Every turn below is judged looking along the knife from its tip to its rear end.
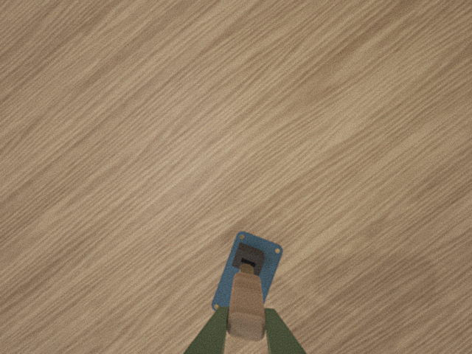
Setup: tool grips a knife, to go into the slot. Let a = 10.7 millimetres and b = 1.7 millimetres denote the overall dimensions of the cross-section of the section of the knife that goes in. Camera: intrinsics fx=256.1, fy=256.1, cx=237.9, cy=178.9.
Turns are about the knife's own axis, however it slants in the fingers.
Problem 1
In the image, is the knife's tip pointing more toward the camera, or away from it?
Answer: away
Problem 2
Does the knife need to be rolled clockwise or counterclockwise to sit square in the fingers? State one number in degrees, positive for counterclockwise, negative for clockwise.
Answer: -9
